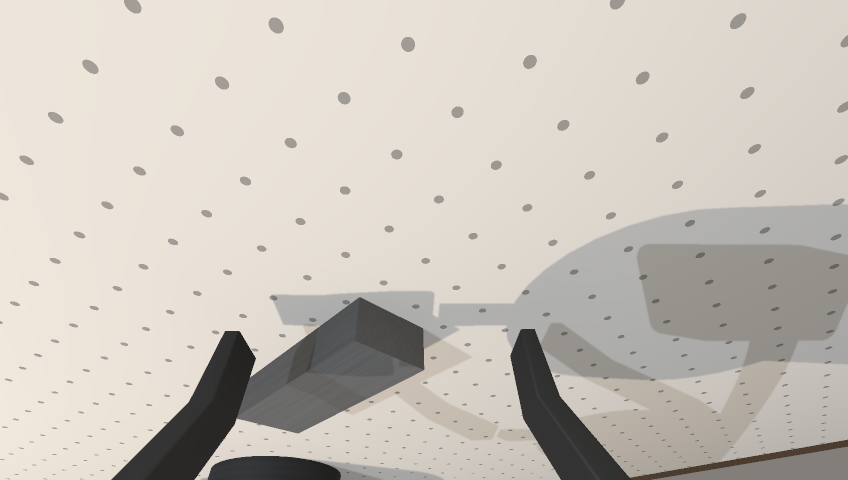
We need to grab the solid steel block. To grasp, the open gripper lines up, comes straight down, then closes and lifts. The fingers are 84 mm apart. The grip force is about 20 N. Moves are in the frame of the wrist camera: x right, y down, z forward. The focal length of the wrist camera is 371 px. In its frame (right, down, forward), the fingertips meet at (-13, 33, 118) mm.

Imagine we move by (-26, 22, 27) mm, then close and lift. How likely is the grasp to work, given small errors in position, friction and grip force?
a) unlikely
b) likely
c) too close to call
b

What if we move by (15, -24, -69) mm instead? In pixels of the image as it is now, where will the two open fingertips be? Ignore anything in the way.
(102, 312) and (749, 309)

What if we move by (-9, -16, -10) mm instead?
(201, 298) and (494, 297)

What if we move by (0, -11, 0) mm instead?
(248, 309) and (515, 308)
